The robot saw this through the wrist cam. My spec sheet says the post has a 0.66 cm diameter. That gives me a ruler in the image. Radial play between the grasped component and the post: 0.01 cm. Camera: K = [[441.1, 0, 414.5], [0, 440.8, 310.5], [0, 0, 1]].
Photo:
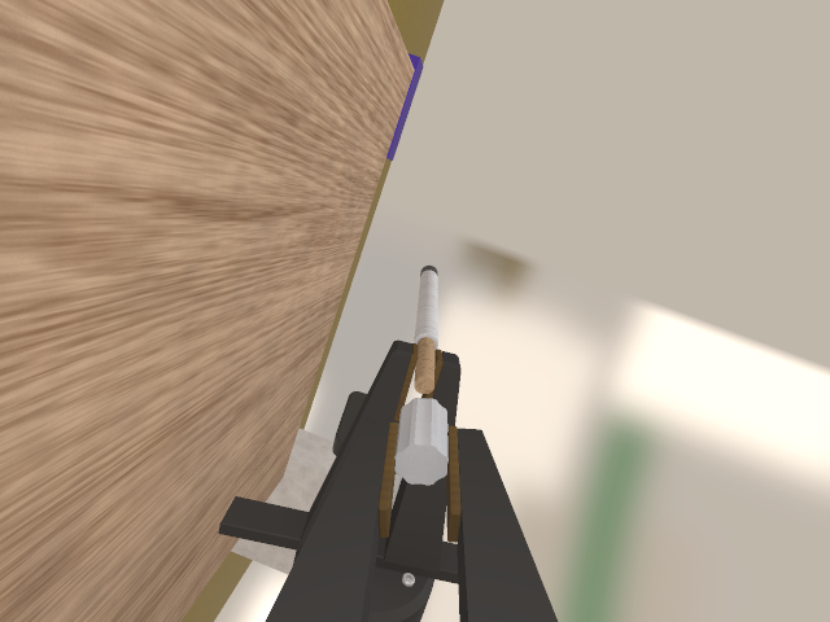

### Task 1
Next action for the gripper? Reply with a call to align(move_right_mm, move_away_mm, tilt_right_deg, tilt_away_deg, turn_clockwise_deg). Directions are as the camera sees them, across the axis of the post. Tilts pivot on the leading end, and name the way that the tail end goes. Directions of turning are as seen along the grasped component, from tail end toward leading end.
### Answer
align(-0.2, -2.7, 0, -2, 0)
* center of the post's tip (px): (424, 385)
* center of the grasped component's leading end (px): (423, 416)
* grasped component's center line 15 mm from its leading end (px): (421, 452)
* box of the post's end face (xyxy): [414, 376, 434, 394]
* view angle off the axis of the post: 33°
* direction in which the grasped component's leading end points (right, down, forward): [0.05, -0.42, 0.90]
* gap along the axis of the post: 12.3 mm
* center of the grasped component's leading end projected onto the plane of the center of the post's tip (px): (424, 392)
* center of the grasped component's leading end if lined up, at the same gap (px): (423, 408)
